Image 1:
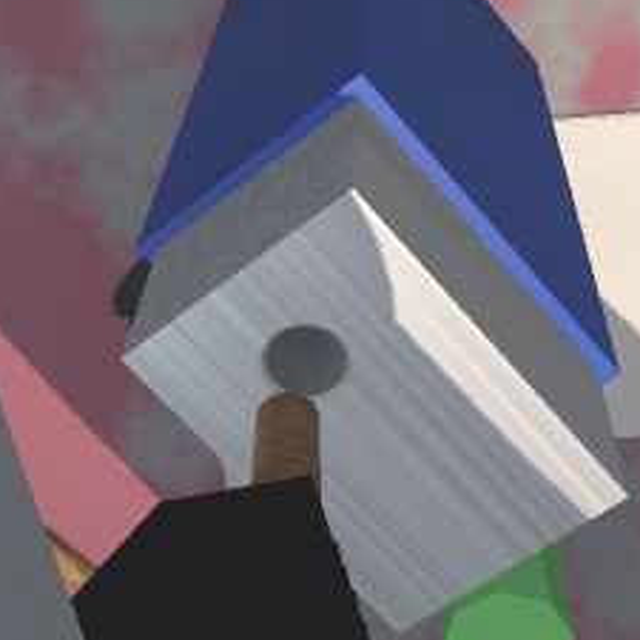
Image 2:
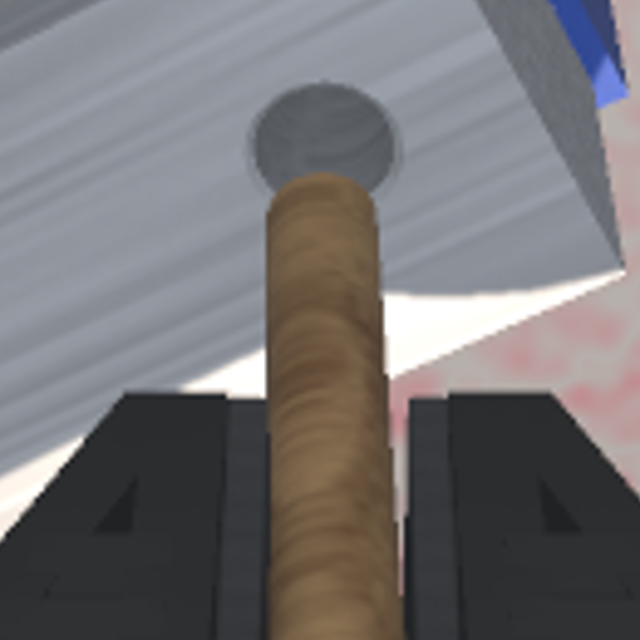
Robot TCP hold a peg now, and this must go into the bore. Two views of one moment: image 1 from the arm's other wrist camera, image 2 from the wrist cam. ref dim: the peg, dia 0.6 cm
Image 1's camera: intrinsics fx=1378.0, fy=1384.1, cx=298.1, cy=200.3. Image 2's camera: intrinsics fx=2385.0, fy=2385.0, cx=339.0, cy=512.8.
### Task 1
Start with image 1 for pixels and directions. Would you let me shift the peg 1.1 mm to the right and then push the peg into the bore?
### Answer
No. Swing the peg's tail end 3 degrees to the left and 2 degrees away from the viewer, pivoting on its leading end. Then make that move, and guide it straight in.
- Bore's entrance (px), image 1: [306, 364]
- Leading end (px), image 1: [287, 420]
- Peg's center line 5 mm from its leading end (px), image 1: [286, 450]
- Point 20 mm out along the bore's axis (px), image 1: [292, 489]
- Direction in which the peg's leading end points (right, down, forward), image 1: [0.01, -0.40, 0.92]
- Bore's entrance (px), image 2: [324, 153]
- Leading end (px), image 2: [321, 219]
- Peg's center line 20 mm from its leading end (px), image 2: [330, 459]
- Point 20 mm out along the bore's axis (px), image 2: [321, 351]
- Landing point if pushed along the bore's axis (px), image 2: [322, 135]
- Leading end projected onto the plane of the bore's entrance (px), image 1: [294, 366]
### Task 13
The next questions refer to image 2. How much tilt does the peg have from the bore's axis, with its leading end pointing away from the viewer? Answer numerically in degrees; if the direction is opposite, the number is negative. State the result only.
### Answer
-3
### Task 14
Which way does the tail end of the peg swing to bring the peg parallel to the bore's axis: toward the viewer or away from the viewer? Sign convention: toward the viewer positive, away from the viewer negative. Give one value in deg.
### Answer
3
